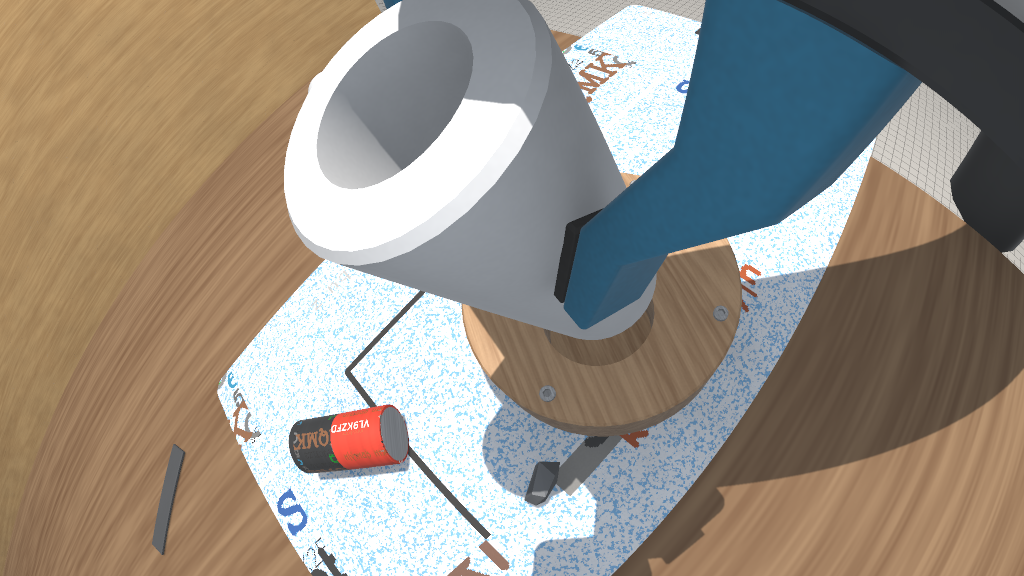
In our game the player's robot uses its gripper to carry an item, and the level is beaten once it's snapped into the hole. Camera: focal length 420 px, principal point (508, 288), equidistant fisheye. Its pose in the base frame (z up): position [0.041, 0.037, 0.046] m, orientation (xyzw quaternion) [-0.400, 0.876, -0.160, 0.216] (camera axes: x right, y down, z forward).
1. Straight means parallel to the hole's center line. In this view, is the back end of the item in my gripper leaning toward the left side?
Yes
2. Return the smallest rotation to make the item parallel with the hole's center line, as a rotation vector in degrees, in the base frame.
[18, 5, 0]
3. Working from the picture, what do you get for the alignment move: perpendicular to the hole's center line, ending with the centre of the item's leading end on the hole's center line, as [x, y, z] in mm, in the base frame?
[0.5, -0.1, 0.0]
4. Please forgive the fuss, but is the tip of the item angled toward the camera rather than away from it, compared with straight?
No
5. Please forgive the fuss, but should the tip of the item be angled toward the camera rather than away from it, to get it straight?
Yes
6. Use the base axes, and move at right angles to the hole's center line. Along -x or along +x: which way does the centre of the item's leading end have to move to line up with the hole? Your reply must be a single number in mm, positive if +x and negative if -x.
0.5
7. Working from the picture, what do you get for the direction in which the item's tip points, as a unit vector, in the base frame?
[0.08, -0.30, -0.95]
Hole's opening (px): (597, 310)
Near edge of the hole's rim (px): (605, 365)
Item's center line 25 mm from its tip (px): (568, 254)
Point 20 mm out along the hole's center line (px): (593, 286)
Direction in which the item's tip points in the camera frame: [0.42, 0.19, 0.89]
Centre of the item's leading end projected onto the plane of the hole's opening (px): (598, 312)
